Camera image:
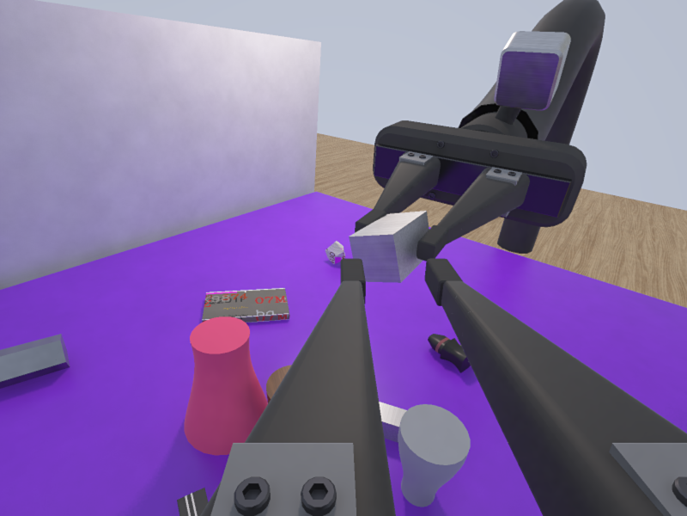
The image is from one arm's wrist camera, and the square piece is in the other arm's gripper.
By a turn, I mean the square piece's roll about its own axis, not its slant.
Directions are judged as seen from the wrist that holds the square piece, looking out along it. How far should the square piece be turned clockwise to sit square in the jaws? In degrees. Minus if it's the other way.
-19

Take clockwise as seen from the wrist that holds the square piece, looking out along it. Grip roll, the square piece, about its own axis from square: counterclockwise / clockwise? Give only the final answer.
Clockwise
